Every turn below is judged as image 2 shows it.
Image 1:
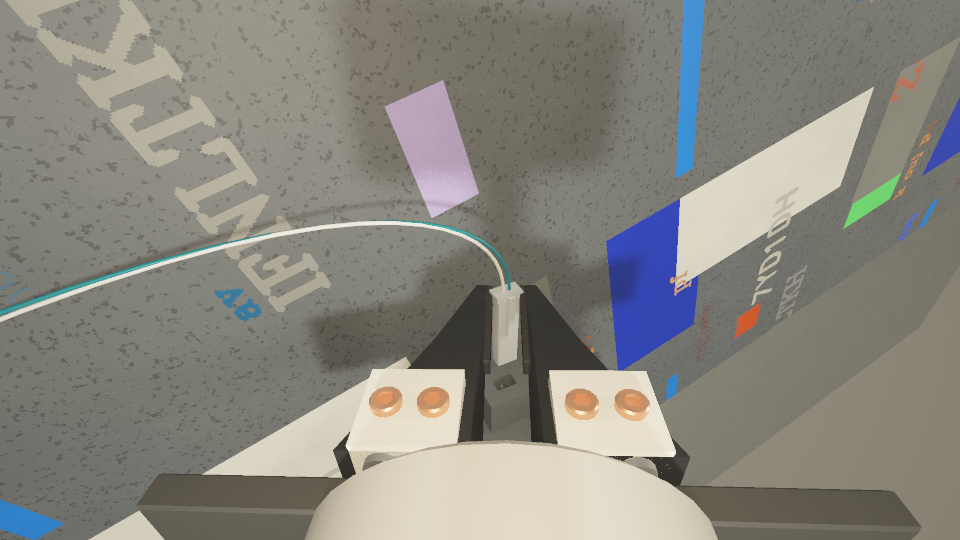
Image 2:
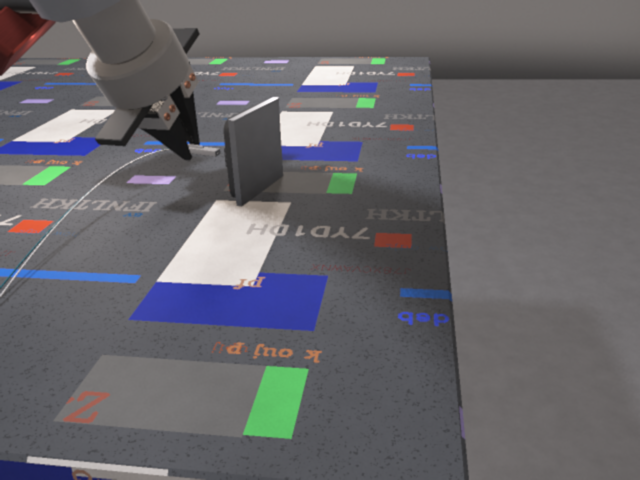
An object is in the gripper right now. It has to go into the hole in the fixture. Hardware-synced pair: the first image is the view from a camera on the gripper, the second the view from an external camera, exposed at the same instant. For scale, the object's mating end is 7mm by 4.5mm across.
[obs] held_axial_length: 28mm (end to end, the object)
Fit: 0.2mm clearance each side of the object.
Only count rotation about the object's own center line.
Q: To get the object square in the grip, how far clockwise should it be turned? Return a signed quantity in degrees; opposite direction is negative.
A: -29
